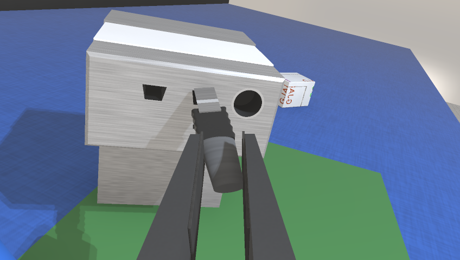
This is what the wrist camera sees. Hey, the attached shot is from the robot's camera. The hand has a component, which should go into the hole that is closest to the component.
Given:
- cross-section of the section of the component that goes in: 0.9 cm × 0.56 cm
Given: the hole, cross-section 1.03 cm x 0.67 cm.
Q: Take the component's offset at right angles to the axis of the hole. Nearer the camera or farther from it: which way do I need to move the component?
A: Farther from it.

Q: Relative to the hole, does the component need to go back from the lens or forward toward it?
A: Back from the lens, 2.8 mm.

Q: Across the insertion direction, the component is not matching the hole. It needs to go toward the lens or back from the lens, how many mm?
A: Back from the lens, 2.8 mm.

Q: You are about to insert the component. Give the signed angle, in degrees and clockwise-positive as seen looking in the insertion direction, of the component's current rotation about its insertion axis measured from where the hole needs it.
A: -10.7°

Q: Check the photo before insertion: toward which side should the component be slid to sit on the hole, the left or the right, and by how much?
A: The left, 1.3 mm

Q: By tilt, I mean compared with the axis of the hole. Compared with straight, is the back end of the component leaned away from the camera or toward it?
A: Away from the camera

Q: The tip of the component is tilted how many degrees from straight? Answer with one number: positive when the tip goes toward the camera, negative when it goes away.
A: +11.7°
